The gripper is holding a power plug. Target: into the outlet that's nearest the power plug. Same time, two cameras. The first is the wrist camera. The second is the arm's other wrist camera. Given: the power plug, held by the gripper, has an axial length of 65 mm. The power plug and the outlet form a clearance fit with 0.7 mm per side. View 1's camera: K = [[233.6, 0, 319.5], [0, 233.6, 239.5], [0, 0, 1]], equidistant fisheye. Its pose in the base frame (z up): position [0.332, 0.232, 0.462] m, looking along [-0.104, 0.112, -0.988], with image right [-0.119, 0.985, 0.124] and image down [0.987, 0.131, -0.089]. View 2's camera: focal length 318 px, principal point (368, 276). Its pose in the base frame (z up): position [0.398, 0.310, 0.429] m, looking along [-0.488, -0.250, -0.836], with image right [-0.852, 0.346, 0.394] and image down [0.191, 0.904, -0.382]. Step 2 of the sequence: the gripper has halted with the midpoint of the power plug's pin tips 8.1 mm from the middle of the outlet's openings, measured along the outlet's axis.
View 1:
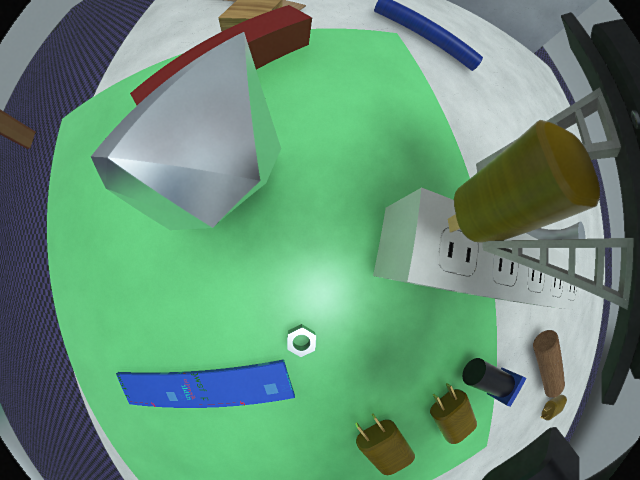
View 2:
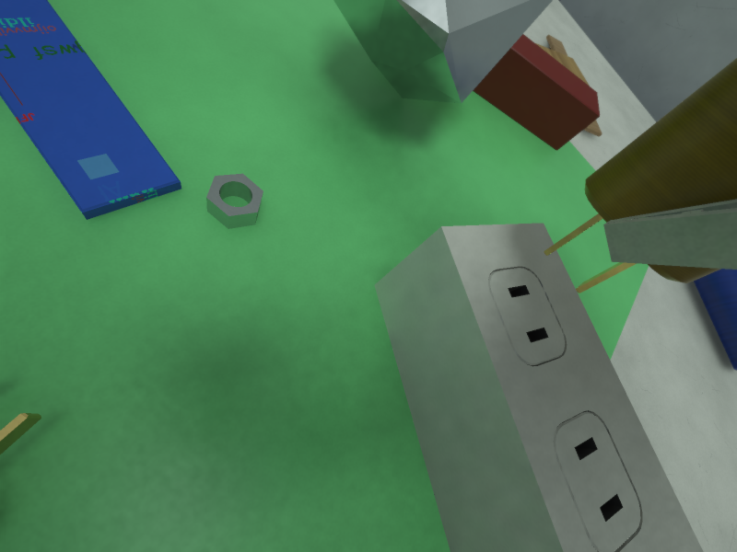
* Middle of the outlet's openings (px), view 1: (459, 252)
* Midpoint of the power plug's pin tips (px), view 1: (460, 225)
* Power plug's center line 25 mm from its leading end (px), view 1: (493, 208)
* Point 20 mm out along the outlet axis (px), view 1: (488, 250)
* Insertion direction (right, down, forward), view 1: [-0.12, 0.09, 0.99]
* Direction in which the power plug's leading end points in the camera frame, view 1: [0.00, 0.20, 0.98]
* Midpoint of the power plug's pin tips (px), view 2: (564, 269)
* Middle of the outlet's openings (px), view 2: (528, 312)
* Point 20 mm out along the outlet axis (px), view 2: (600, 287)
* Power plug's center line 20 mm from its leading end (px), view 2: (640, 223)
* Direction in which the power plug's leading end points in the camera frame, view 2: [-0.42, 0.52, 0.74]
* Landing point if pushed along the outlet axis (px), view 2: (539, 280)
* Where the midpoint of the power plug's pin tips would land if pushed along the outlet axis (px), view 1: (450, 227)
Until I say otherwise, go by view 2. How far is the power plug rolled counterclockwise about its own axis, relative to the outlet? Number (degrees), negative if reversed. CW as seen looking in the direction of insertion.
+14.8
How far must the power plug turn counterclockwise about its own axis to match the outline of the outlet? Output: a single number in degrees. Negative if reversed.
-14.8
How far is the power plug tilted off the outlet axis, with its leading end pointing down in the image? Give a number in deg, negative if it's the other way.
+7.9
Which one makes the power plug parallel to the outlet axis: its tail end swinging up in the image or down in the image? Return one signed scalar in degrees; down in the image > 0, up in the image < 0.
+7.9
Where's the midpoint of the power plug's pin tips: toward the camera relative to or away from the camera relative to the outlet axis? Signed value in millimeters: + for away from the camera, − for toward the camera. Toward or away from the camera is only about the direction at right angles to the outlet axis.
+11.5
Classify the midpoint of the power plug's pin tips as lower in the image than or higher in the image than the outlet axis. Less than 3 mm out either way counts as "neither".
Higher
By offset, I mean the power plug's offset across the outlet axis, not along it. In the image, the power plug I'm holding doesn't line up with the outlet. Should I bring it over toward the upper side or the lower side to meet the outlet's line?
lower
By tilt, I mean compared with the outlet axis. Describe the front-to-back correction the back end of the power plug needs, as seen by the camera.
Leaning toward the camera
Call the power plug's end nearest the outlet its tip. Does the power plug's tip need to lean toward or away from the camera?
It needs to lean away from the camera.
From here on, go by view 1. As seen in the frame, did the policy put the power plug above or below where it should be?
Above
